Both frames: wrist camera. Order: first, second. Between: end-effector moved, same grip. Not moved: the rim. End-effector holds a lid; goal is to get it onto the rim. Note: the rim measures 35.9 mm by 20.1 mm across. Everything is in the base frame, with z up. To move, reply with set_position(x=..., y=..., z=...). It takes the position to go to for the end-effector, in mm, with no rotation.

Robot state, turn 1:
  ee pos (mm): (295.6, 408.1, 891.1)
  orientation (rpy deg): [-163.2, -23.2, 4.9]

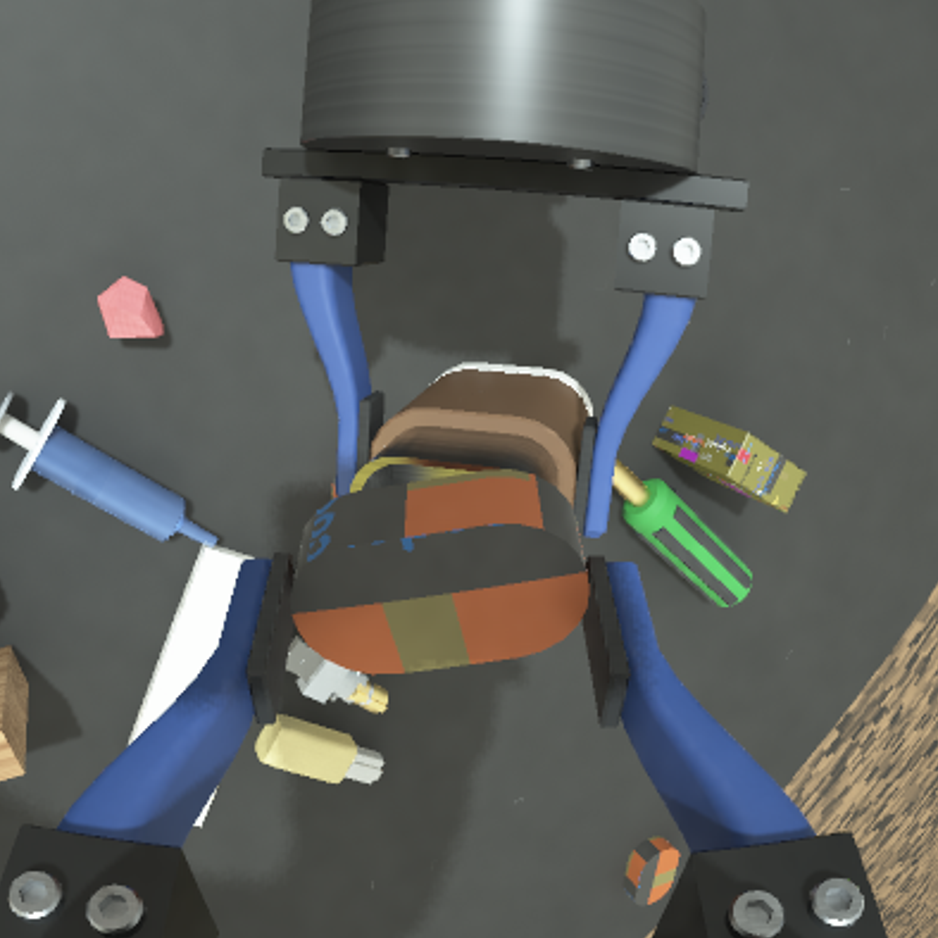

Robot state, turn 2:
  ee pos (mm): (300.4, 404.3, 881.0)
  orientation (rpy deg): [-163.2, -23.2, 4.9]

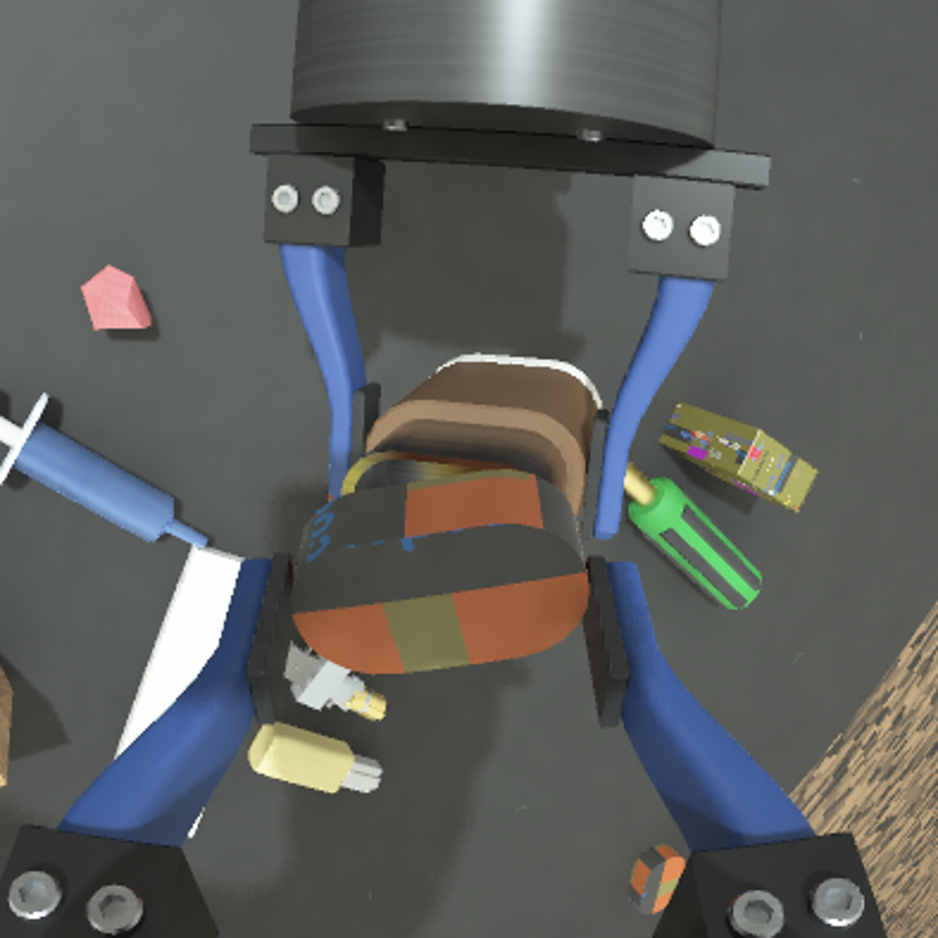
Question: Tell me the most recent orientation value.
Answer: [-163.2, -23.2, 4.9]
